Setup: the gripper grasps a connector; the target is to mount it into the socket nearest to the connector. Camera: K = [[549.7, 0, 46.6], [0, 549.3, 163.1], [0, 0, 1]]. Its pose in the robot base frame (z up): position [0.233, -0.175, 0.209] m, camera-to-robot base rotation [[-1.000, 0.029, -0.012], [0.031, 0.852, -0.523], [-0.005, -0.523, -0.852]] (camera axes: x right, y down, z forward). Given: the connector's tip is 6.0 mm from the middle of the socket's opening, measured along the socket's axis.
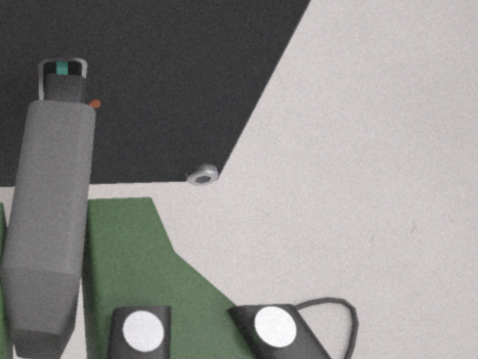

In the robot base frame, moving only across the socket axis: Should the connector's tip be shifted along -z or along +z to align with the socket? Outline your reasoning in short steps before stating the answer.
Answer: Move right ≈ -0.6 mm, along [-1.00, 0.00, 0.05]
Move farther from the camera ≈ 3.9 mm, along [-0.05, 0.00, -1.00]
z: -0.6 × 0.05 + 3.9 × -1.0 = -3.9 mm
Answer: -z
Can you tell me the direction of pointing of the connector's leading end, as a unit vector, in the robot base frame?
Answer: [-0.15, -0.99, 0.00]
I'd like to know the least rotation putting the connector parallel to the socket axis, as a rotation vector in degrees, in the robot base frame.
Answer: [0, 0, 9]
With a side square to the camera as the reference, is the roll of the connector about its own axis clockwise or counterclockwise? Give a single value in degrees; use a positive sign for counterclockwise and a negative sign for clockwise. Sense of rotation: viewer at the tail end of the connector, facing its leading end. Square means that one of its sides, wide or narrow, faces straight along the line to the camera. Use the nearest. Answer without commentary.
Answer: +3
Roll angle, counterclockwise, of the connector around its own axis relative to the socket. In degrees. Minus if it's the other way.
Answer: 0
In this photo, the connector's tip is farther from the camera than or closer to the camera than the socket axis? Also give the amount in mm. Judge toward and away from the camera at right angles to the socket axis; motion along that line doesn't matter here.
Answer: Closer, 3.9 mm
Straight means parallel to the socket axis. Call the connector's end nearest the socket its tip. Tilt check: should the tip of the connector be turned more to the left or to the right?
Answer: left
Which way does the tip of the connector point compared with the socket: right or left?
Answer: Right
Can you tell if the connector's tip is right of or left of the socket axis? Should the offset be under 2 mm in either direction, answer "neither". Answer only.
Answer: neither
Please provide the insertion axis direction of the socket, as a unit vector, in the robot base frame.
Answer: [0.00, -1.00, 0.00]
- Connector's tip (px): (65, 117)
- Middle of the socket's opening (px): (61, 104)
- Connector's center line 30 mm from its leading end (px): (44, 282)
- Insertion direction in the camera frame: [-0.03, -0.85, 0.52]
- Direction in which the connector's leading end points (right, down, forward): [0.12, -0.85, 0.52]
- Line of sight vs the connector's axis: 54°
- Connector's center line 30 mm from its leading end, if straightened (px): (75, 283)
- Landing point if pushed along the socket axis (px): (63, 90)
